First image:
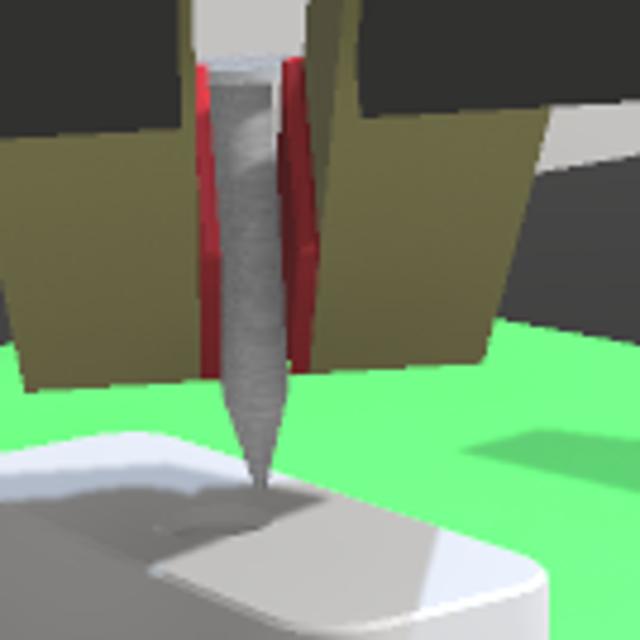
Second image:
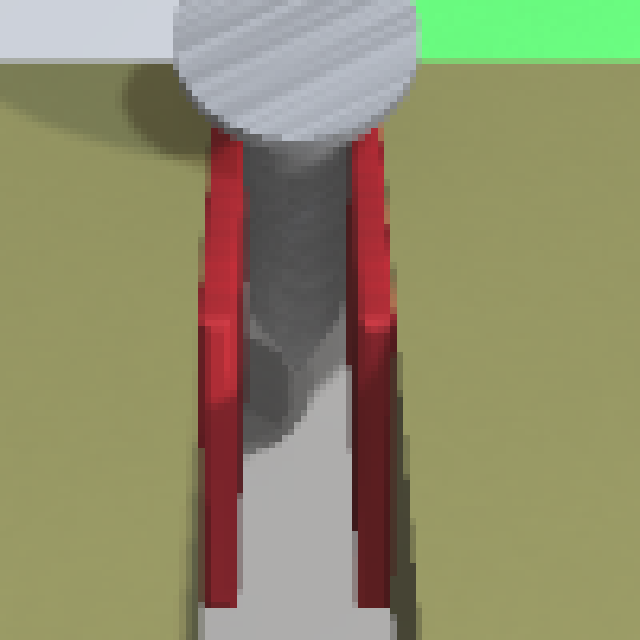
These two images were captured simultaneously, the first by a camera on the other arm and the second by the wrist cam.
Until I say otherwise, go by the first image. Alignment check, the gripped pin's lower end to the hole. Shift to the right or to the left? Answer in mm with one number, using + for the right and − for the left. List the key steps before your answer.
Tip at [260, 490], hole at [214, 521]
Gap along the axis ≈ 2.3 mm
Pushed straight in, it lands at [262, 518]
Its miss has a component of 48.3 px to the right
Scale that way ≈ 12.7 px/mm
Offset = 48.3 / 12.7 = 3.8 mm
Answer: -3.8
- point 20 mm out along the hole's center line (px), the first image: [199, 273]
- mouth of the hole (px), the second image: [231, 380]
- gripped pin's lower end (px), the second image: [296, 364]
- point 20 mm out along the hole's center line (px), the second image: [223, 208]
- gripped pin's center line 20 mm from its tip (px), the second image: [296, 186]
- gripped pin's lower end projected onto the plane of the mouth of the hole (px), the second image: [296, 382]
